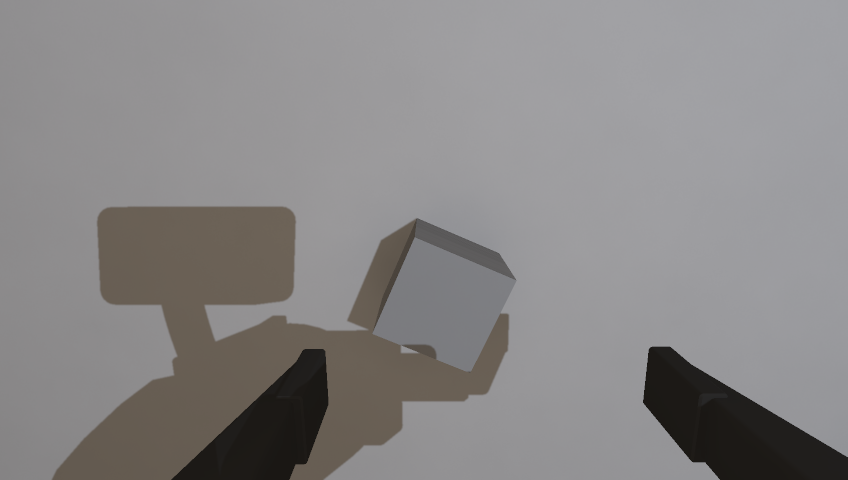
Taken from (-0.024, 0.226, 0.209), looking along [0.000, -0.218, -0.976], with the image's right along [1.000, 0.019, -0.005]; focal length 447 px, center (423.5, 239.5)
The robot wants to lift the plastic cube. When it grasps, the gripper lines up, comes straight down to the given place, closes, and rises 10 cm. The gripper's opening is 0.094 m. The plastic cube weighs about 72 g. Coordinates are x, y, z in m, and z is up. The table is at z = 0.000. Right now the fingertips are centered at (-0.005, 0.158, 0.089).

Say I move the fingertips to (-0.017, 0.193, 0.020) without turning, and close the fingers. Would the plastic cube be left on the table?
Yes.
